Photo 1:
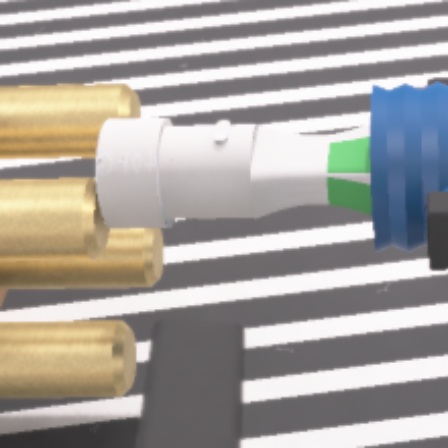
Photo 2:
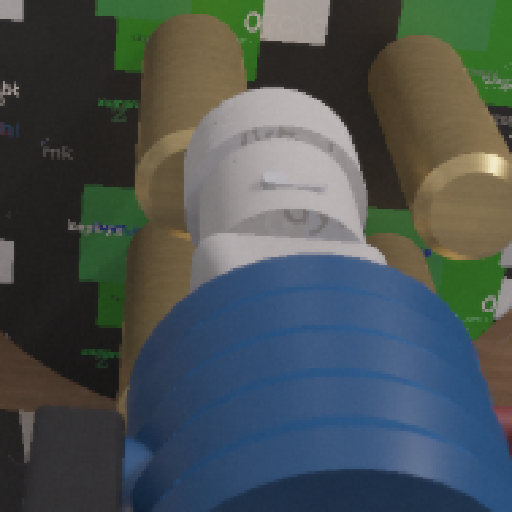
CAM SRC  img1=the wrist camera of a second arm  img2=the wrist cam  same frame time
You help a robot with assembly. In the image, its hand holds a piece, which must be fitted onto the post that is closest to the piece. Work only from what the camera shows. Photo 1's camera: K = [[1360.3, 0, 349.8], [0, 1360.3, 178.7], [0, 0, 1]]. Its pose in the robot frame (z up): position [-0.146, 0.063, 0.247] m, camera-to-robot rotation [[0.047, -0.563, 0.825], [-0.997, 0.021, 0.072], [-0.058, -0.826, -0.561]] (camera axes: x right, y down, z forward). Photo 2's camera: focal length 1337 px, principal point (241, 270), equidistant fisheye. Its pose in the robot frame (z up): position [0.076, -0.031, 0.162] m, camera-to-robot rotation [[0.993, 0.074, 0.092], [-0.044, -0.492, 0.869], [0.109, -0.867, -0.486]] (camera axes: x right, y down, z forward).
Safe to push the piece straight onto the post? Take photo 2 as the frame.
No. Move the piece 10.4 mm to the left and 3.0 mm further from the camera. Then guide it straight on.
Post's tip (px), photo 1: (102, 218)
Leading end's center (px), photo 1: (109, 174)
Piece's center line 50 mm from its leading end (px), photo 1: (339, 169)
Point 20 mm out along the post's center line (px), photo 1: (194, 216)
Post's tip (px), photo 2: (197, 191)
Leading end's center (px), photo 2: (270, 167)
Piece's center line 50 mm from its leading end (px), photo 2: (300, 368)
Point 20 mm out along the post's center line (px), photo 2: (199, 261)
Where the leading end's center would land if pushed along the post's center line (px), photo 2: (270, 165)
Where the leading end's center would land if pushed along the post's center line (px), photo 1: (107, 174)
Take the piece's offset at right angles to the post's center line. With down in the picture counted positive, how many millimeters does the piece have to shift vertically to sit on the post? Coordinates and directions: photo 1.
9.5 mm
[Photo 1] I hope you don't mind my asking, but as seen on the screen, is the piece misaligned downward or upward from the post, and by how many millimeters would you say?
Upward, 9.5 mm
